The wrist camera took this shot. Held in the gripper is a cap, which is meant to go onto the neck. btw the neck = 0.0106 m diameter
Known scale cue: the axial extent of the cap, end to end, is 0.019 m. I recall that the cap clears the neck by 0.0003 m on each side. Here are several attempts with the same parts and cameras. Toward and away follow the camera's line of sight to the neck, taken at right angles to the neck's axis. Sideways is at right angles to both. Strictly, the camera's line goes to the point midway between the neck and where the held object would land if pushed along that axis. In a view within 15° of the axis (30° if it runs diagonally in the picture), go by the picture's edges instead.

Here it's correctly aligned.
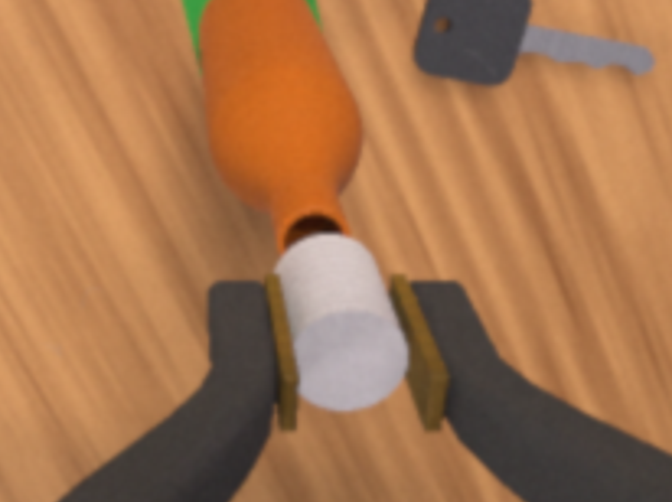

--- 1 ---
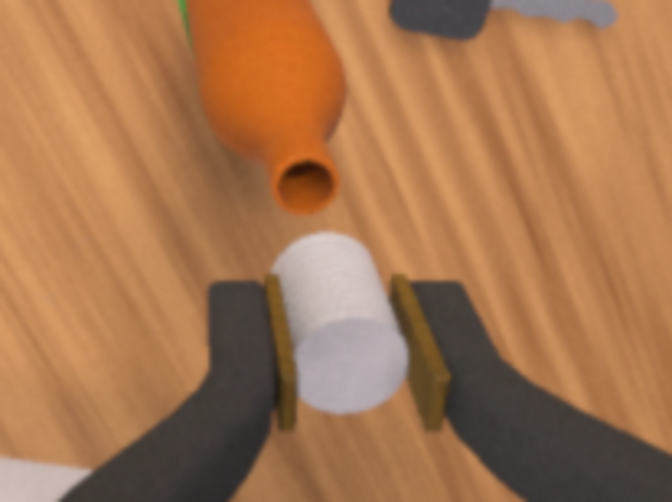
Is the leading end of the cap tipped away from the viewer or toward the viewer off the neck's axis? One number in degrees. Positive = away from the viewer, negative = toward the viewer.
-1
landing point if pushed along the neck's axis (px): (295, 191)
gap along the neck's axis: 25 mm

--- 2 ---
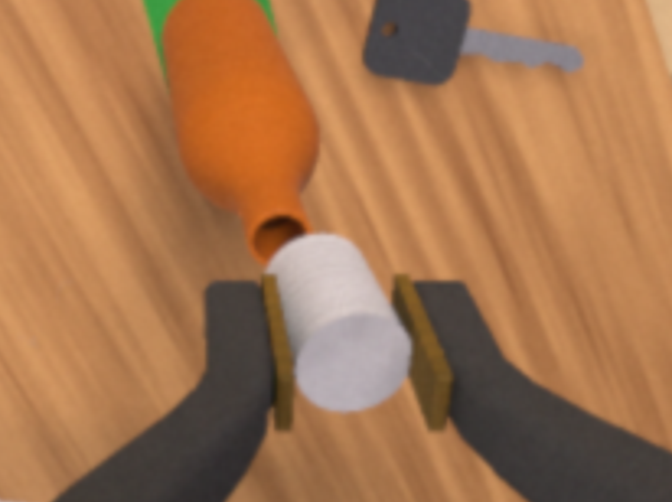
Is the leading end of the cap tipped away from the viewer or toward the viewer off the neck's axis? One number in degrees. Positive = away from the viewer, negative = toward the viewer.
-2
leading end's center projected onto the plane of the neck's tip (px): (285, 196)
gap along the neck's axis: 25 mm

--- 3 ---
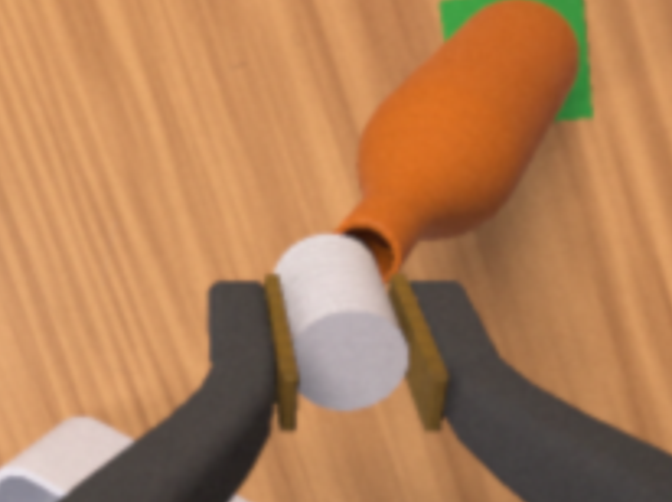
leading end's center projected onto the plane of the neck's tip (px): (352, 246)
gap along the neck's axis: 11 mm

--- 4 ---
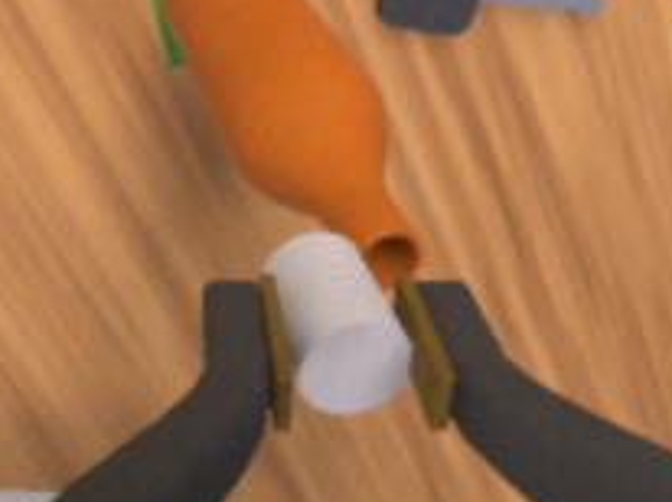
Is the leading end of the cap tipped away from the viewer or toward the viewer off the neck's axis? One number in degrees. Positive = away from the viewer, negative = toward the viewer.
1
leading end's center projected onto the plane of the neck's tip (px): (301, 255)
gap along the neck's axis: 5 mm

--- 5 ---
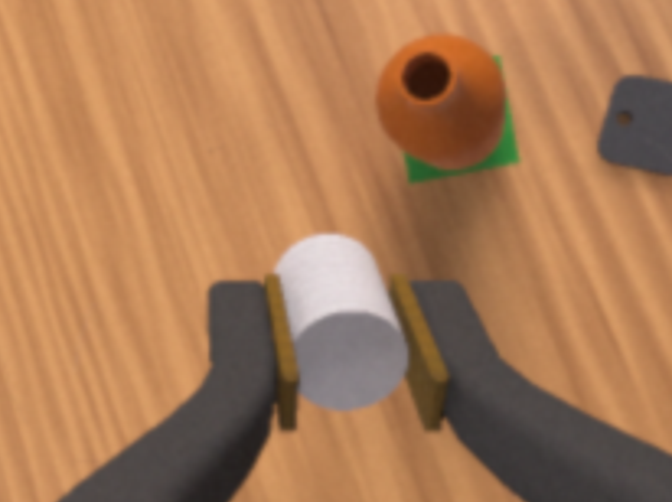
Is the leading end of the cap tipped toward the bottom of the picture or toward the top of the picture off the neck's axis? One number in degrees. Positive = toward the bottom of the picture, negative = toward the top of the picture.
-24
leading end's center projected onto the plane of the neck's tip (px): (374, 256)
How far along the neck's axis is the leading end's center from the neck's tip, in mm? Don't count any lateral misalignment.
Hard to tell from nearly end-on: probably 44 to 64 mm. A look from the side would settle it.

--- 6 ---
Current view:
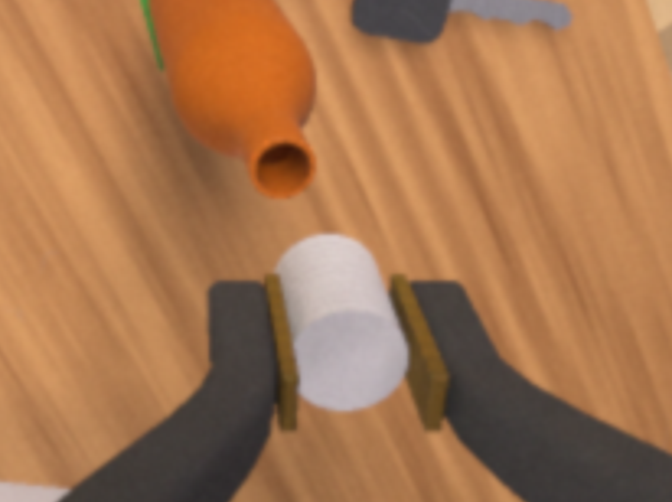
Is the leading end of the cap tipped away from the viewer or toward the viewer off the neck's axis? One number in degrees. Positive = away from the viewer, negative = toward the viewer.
2
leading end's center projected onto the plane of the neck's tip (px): (287, 195)
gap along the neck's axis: 27 mm

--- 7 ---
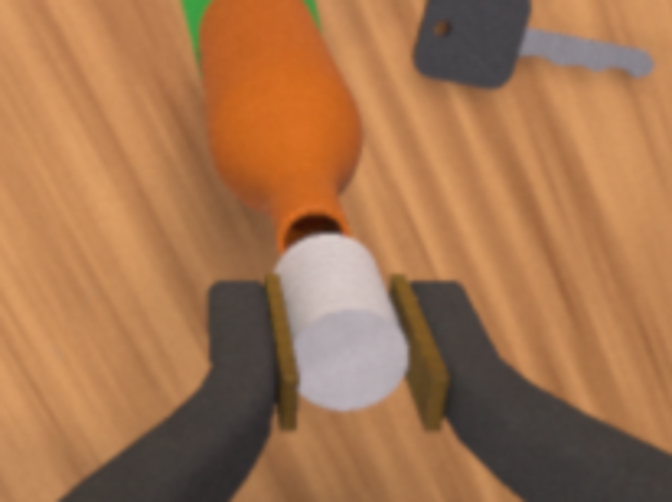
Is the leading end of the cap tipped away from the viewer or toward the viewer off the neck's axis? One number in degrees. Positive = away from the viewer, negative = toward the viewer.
0
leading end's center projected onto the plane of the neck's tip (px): (314, 241)
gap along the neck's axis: 11 mm
